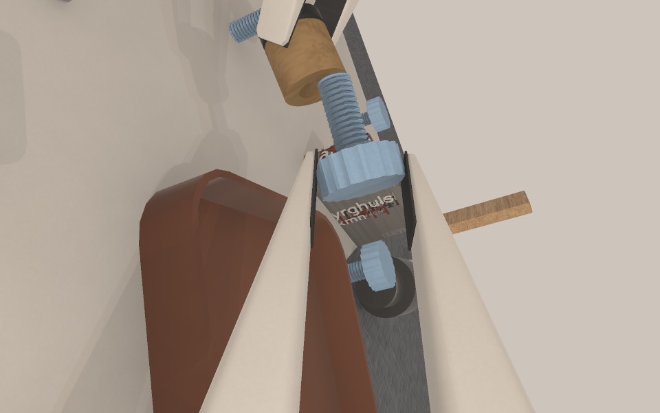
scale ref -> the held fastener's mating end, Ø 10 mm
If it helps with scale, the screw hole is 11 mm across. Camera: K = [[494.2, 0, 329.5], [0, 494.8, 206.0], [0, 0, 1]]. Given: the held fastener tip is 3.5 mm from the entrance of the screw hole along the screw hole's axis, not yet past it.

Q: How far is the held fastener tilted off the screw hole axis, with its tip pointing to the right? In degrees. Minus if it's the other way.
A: 7

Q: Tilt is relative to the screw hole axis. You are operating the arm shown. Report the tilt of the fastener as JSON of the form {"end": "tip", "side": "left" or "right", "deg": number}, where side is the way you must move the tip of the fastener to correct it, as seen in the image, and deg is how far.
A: {"end": "tip", "side": "left", "deg": 7}

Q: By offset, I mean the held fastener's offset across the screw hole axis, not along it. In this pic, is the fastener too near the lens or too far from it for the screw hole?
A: Too near

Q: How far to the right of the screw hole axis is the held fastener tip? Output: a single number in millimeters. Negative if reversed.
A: 5.6
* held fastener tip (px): x=333, y=80
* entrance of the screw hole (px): x=316, y=88
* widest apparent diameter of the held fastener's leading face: 34 px
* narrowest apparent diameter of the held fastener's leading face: 13 px
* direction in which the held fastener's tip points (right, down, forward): [-0.26, -0.95, 0.15]
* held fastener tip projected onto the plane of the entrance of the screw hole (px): x=329, y=69
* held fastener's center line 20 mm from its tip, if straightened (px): x=360, y=142
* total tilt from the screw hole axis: 7°
